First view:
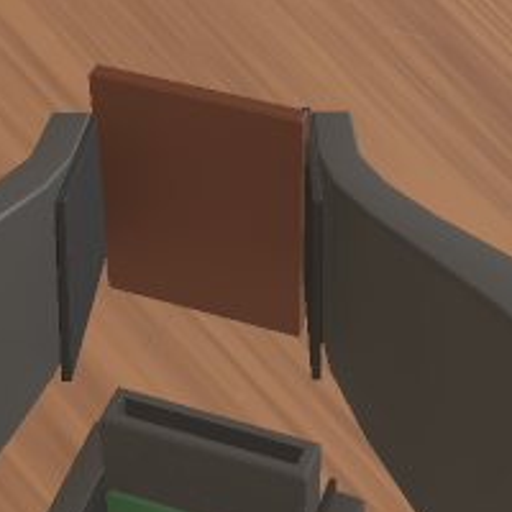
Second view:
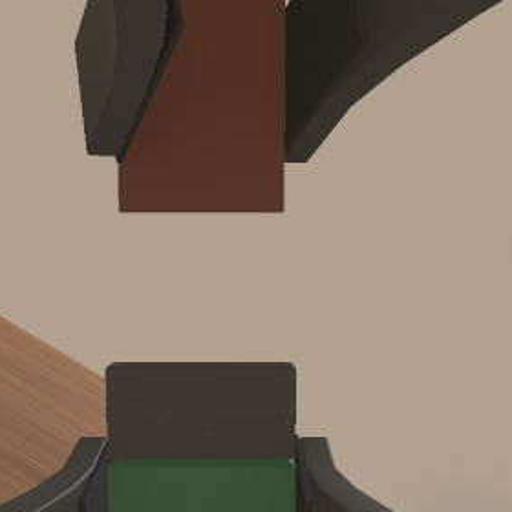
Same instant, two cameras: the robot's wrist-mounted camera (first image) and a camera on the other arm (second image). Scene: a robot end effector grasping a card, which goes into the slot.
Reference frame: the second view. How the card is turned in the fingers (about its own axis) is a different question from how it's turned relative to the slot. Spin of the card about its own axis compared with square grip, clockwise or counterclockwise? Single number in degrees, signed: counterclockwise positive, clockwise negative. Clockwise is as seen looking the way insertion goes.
-20
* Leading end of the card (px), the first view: (205, 306)
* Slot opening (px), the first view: (209, 430)
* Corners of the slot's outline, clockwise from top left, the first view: (124, 397), (304, 448), (297, 465), (115, 412)
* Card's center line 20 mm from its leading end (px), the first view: (200, 178)
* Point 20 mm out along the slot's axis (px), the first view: (204, 319)
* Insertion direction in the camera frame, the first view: [-0.01, 0.80, 0.60]
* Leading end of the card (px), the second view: (201, 212)
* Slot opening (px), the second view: (201, 364)
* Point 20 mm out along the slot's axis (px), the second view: (200, 227)
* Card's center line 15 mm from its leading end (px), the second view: (200, 105)
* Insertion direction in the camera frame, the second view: [0.00, 0.99, 0.17]
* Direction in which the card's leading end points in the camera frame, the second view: [0.00, 0.98, 0.18]
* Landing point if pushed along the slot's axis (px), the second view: (202, 364)
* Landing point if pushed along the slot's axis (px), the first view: (210, 430)
